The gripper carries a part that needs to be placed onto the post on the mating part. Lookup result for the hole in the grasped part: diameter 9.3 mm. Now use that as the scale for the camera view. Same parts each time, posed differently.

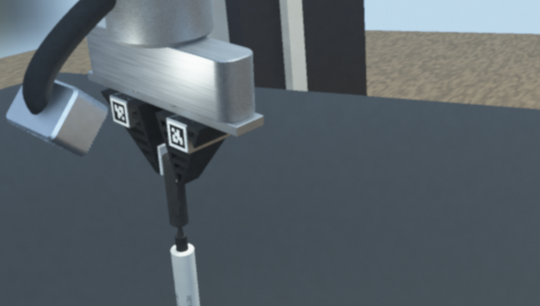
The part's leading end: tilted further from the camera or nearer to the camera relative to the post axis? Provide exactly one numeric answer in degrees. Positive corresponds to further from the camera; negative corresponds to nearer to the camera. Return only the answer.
0
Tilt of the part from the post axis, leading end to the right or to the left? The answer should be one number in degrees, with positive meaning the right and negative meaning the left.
0
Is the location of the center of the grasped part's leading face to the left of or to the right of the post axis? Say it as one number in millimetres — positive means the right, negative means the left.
0
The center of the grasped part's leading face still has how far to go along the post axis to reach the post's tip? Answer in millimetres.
3 mm

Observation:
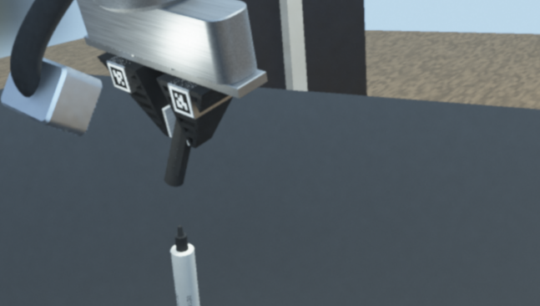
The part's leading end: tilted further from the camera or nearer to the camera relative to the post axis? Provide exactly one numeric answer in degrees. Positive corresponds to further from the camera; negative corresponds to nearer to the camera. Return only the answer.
9
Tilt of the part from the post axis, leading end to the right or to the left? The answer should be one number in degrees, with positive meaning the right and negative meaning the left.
-14
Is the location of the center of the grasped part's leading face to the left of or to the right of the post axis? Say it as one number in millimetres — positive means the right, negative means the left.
-1
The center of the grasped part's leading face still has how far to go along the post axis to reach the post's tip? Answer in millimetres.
31 mm

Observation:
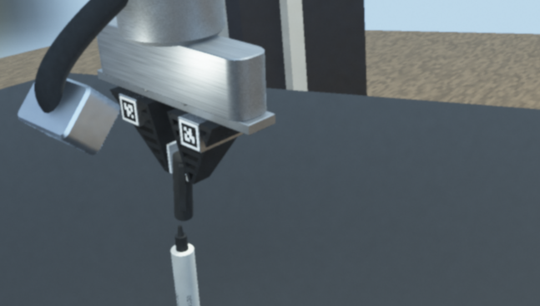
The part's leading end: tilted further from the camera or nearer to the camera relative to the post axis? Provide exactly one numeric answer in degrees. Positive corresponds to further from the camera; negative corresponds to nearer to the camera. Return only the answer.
11
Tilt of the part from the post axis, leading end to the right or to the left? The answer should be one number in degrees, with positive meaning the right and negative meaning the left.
-3
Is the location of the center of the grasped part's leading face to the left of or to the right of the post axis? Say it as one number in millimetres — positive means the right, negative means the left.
3
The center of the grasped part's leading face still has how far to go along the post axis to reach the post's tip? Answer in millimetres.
4 mm

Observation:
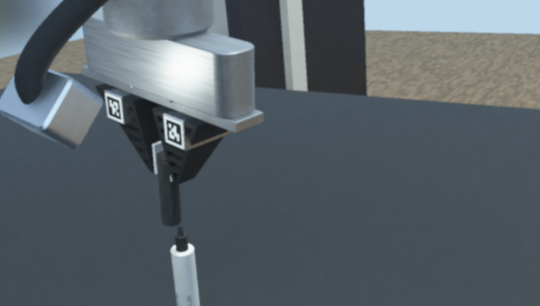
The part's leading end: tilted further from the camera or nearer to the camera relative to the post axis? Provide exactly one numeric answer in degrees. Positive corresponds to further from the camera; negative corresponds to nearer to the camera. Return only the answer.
4
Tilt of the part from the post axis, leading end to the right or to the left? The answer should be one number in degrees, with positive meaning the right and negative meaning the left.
-2
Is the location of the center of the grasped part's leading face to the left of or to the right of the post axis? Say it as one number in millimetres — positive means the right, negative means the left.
-5
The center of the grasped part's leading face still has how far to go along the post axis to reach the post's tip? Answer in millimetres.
9 mm

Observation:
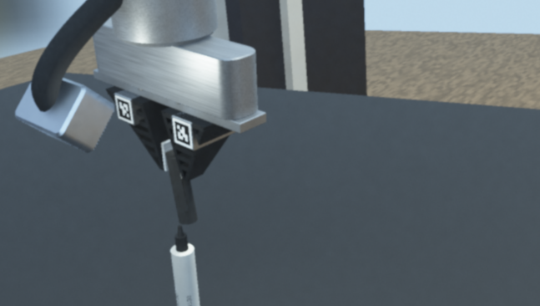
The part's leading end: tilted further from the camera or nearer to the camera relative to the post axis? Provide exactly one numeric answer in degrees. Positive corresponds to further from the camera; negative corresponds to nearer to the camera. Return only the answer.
-7
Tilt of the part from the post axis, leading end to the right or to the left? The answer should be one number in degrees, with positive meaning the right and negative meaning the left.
5
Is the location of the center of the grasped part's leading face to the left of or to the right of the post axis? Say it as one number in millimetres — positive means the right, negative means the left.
6
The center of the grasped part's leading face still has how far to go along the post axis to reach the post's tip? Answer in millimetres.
1 mm

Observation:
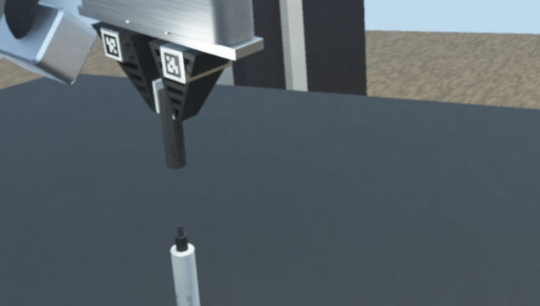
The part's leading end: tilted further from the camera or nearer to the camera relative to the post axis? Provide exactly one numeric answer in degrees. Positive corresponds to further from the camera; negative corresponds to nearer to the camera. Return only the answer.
0
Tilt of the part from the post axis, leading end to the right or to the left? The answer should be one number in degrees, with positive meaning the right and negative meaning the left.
0
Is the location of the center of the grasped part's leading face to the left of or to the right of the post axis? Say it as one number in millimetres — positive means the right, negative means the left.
2
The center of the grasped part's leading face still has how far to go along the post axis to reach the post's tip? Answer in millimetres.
44 mm

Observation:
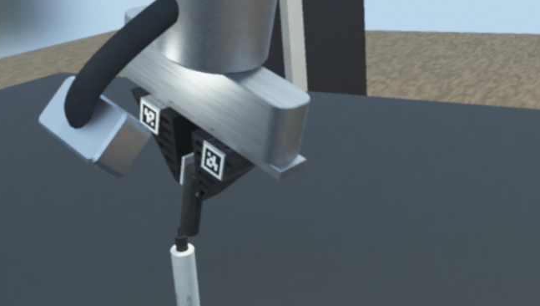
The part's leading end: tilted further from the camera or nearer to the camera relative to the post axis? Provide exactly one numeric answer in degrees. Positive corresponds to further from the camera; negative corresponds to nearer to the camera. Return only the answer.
9
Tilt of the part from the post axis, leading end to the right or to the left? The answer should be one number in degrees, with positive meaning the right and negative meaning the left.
-9
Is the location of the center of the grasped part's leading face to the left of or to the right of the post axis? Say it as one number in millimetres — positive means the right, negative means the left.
6
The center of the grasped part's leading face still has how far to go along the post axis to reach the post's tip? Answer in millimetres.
3 mm

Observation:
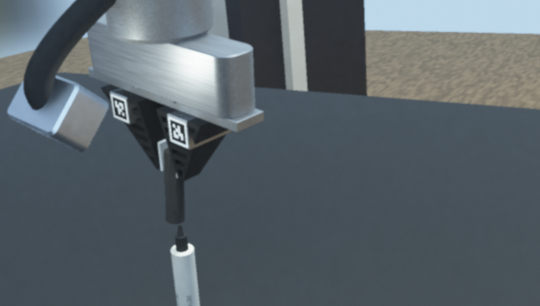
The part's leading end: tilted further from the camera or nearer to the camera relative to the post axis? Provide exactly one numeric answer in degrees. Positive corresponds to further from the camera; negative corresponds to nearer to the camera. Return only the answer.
-3
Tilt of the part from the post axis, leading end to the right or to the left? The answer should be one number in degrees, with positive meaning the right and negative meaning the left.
-4
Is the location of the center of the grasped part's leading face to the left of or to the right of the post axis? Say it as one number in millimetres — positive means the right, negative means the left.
-2
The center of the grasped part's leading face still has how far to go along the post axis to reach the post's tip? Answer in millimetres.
5 mm
